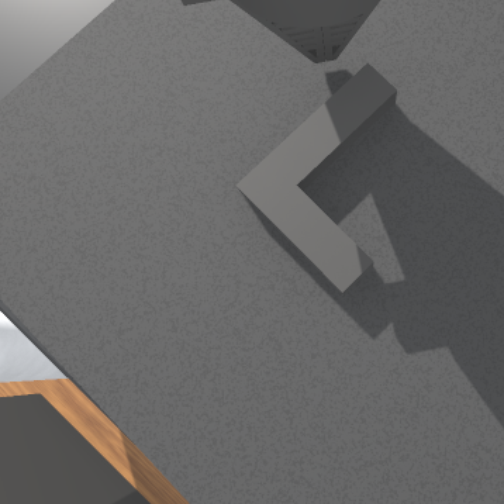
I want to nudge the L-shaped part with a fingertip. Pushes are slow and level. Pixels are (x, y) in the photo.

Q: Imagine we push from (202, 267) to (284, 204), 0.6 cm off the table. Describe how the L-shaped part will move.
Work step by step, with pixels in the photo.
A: In the photo, it goes mostly right.
The center of mass is at (319, 178).
The push's line passes through the center of mass.
Pushing right, through the center of mass, slides it with almost no turn.
Answer: It slides along with almost no turn.
